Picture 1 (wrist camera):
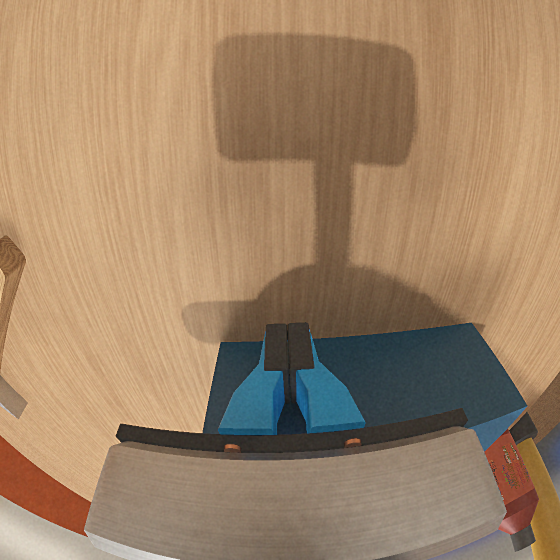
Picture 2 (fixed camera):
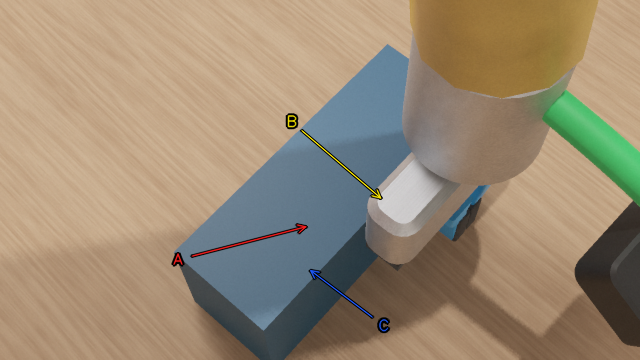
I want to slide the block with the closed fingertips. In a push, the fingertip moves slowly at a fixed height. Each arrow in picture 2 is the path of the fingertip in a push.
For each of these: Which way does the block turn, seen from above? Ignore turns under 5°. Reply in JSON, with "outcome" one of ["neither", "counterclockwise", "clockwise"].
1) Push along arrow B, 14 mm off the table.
{"outcome": "clockwise"}
